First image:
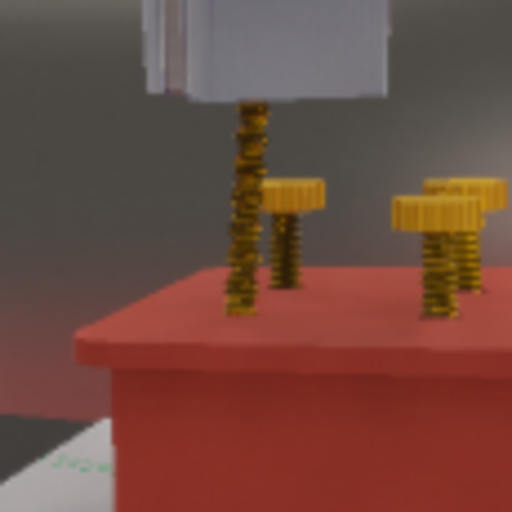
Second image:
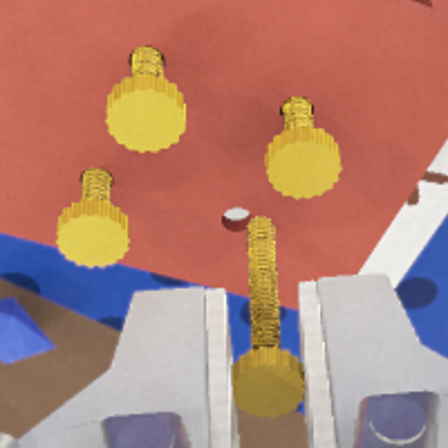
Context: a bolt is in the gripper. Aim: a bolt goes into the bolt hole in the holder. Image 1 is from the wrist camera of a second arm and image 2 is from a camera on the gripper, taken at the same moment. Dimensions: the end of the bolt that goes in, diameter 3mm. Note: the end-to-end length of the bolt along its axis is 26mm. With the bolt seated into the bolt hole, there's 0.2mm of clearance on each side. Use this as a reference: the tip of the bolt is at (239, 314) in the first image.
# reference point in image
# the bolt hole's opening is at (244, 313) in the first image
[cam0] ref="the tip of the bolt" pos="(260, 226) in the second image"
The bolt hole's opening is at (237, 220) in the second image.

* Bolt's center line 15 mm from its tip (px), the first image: (252, 127)
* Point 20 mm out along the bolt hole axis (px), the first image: (237, 66)
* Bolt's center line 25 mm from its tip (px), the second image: (268, 387)
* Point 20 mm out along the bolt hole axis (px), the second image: (245, 358)
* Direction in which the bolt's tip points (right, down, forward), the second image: [-0.06, -0.67, 0.74]
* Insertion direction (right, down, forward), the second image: [-0.09, -0.74, 0.67]
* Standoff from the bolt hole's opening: 0.3 mm
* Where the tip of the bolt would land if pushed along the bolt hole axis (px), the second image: (260, 224)
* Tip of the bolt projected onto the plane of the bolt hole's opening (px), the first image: (239, 317)
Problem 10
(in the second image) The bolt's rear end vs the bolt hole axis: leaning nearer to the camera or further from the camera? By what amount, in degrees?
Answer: Nearer, 6°
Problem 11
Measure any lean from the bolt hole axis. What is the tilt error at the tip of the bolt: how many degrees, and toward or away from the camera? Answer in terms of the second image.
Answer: 6° away from the camera
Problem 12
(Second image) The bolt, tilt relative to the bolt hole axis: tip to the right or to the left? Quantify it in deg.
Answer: Right, 1°
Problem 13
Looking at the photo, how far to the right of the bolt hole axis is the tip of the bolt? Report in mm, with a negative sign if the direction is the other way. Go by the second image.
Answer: 2.5
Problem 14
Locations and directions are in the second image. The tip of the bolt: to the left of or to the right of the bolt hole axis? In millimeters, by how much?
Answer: Right, 2.5 mm
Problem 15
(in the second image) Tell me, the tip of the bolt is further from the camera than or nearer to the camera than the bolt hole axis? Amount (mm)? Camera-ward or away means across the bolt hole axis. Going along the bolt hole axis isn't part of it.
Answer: Further, 0.9 mm
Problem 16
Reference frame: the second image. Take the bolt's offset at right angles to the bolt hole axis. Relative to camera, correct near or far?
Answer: Near
